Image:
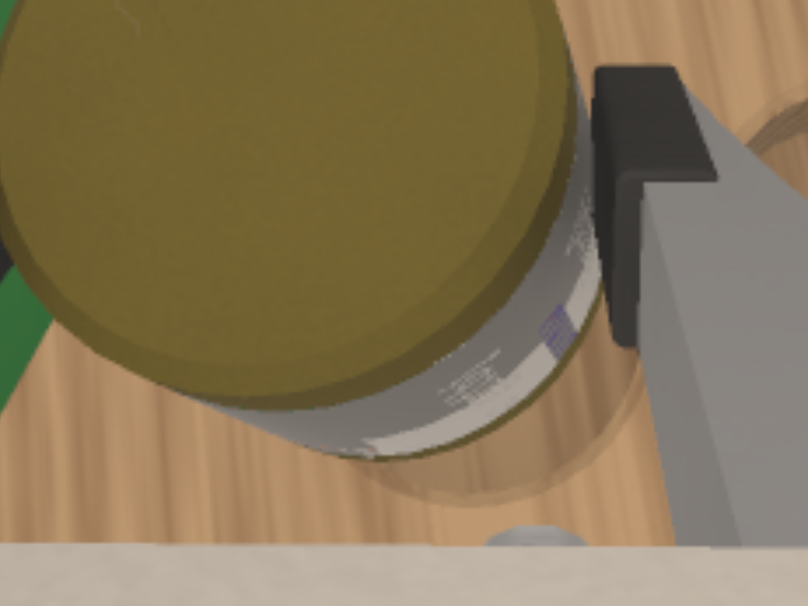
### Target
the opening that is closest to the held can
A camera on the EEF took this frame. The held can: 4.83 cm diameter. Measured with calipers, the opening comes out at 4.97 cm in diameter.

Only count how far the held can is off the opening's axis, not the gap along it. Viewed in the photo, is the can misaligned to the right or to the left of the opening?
Left
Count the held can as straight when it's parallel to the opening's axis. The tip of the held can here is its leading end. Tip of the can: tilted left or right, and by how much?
Right by 6°
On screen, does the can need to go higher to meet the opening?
Yes
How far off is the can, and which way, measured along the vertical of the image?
2.1 mm toward the bottom
